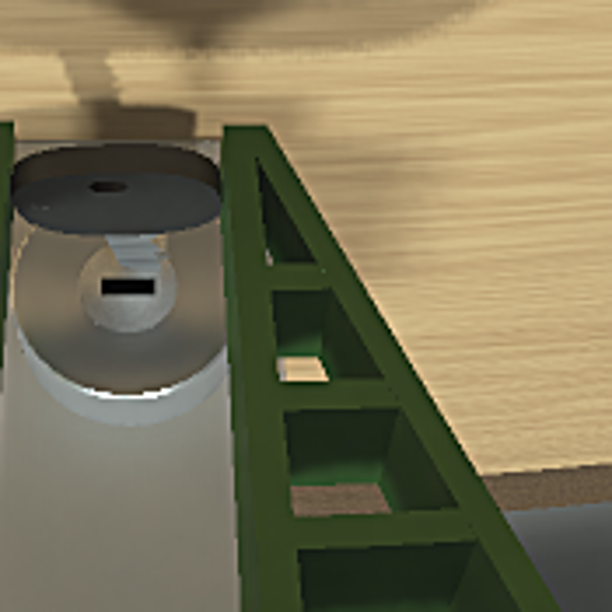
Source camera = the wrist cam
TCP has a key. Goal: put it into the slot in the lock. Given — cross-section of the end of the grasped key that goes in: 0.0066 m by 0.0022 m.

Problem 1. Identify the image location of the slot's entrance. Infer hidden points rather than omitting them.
x=128, y=286
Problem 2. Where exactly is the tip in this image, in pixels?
x=150, y=263
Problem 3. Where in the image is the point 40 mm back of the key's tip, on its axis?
x=102, y=160
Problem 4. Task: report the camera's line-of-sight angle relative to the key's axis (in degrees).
17°
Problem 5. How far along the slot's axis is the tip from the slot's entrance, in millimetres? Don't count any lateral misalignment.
0 mm
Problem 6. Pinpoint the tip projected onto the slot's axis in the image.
x=128, y=285
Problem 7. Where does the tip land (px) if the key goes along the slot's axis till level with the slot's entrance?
x=150, y=264
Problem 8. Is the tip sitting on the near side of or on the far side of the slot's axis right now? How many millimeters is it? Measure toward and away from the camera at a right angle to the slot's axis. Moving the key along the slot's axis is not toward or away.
Far side, 3 mm
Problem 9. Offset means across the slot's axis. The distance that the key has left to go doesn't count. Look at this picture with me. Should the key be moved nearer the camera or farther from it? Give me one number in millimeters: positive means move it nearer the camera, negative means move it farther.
+3 mm
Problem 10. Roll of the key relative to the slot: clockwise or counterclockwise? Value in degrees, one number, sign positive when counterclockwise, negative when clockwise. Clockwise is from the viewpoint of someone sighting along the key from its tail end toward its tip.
0
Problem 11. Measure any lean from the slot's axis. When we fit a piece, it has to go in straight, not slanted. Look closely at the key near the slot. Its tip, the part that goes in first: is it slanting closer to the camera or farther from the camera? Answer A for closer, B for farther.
B
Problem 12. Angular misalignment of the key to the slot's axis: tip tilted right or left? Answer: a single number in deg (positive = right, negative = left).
6
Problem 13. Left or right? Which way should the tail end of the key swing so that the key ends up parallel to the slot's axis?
Right
